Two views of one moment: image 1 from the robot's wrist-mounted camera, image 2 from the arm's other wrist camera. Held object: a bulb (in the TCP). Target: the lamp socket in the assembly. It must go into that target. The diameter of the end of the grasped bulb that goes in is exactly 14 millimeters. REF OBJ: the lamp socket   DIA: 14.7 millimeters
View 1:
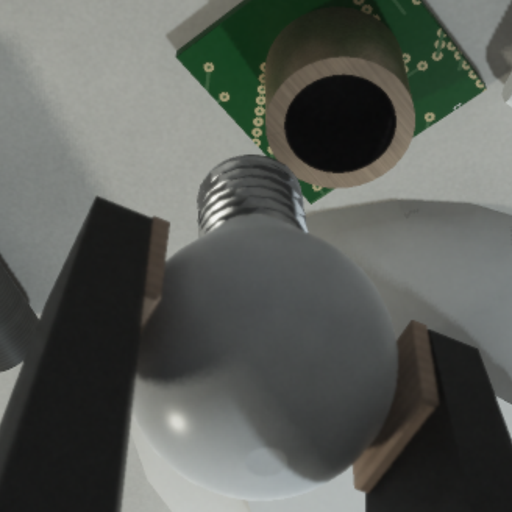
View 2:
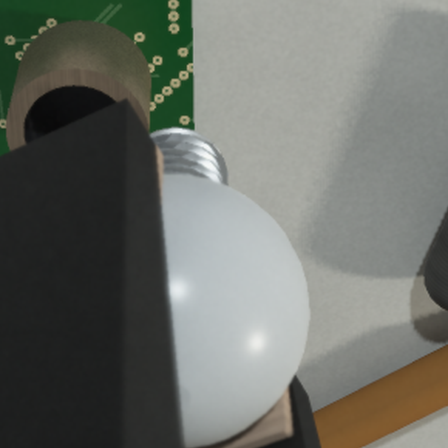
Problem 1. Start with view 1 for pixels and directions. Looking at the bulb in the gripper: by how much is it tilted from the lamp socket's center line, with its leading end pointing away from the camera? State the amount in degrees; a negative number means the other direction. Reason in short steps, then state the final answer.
Leading end at [250, 196]
30 mm back along its center line: [259, 351]
If it were straight, that would be at [249, 344]
The difference has a component of 7.1 px away from the camera
At about 6.92 px/mm, that's 7.1 / 6.92 = 1.0 mm
Its back end leans asin(1.0 / 30) = 2° that way, so its leading end points toward the camera
Answer: -2
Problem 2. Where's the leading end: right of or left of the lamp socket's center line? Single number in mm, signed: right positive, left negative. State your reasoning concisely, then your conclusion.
Leading end at [250, 196], lamp socket at [340, 125]
Gap along the axis ≈ 6.8 mm
Pushed straight in, it lands at [250, 168]
Its miss has a component of 92.3 px left
Scale that way ≈ 7.53 px/mm
Offset = 92.3 / 7.53 = 12.3 mm
Answer: -12.3
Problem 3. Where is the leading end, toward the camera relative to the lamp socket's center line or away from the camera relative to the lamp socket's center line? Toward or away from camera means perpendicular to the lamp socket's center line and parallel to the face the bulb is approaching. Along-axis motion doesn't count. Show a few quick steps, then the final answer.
View 1: leading end at [250, 196], lamp socket at [340, 125]
View 2: leading end at [175, 171], lamp socket at [77, 133]
Let g be the gap along the axis, d the offset away from view 1's camera, and s the offset to the right in view 1
s ≈ -12.3 mm
In view 1 it looks 7.6 mm out along the axis: 0.5 g + 0.86 d + 0.07 s = 7.6
In view 2 it looks 3.1 mm out along the axis: 0.5 g - 0.79 d - 0.35 s = 3.1
Solving: g = 6.8 mm, d = 5.9 mm
Answer: Away
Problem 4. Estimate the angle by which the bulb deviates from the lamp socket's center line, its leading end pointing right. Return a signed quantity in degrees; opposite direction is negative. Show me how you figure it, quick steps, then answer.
Leading end at [250, 196]
30 mm back along its center line: [259, 351]
If it were straight, that would be at [249, 344]
The difference has a component of 9.2 px right
At about 9.02 px/mm, that's 9.2 / 9.02 = 1.0 mm
Its back end leans asin(1.0 / 30) = 2° that way, so its leading end points left
Answer: -2
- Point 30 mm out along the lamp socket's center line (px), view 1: [355, 259]
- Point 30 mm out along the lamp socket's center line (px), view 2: [59, 263]
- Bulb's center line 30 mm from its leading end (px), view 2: [172, 302]
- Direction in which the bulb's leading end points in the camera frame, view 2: [0.03, -0.55, 0.83]
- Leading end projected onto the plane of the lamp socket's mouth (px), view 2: [175, 145]
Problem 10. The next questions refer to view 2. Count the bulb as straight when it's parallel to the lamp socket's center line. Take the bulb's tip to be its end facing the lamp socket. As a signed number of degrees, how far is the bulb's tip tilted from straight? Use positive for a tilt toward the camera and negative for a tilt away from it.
-3°
